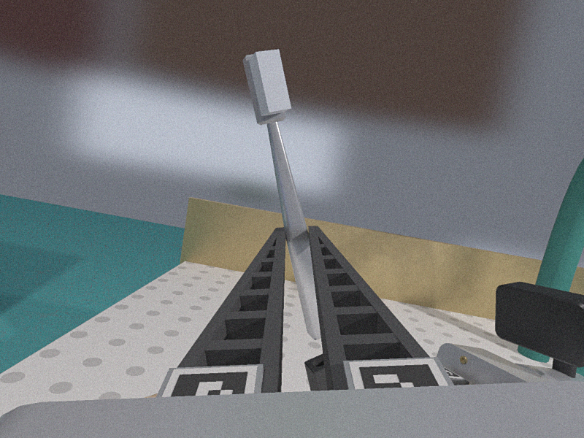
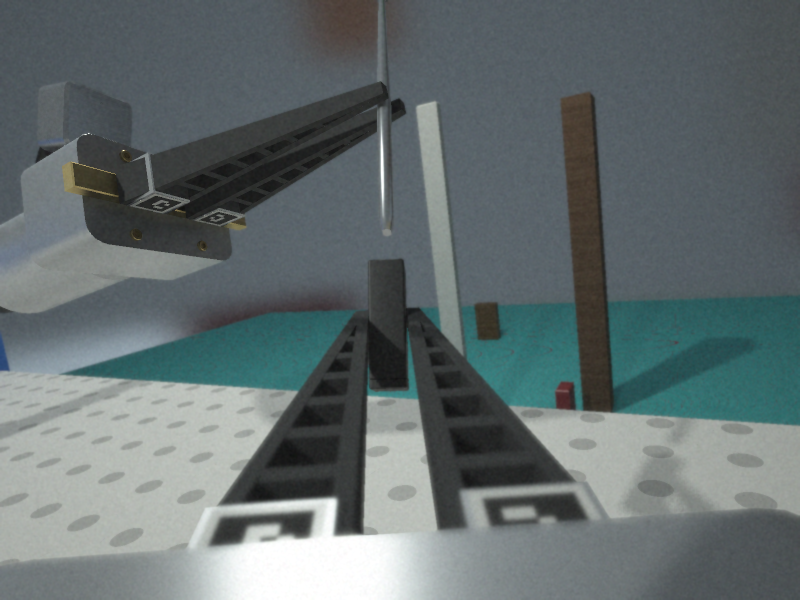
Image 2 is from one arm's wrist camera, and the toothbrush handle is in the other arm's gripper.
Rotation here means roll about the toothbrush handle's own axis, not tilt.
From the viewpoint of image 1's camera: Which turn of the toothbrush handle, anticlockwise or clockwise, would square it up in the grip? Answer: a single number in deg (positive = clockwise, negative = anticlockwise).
23
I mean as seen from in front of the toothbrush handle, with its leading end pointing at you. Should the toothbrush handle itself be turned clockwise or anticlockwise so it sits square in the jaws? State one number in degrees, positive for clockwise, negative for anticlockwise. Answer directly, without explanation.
-23
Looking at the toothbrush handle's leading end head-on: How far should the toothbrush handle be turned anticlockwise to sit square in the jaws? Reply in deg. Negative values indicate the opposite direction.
23
